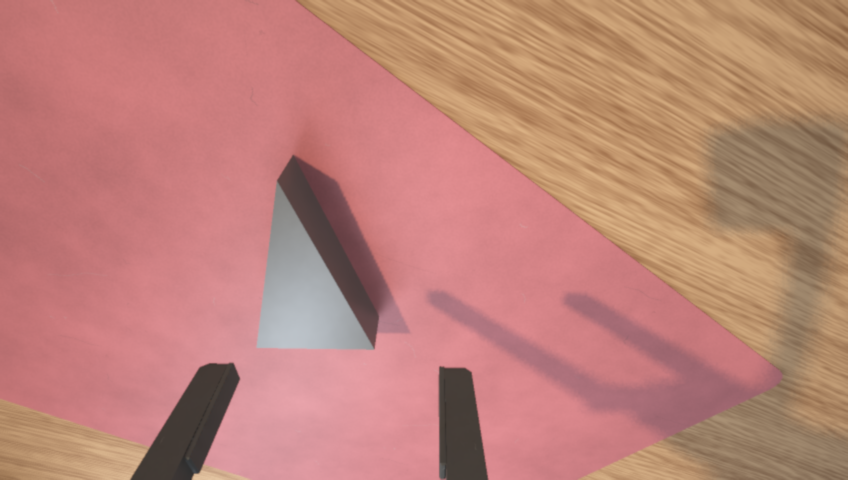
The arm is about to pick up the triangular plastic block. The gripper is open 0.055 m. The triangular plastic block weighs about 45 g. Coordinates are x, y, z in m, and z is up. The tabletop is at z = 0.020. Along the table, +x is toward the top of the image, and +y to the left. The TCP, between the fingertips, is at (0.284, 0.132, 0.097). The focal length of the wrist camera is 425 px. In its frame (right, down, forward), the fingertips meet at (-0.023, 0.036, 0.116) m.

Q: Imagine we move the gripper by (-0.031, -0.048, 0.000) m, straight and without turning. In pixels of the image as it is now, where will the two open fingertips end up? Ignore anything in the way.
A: (412, 434) and (588, 437)

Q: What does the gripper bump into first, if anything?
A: Nothing
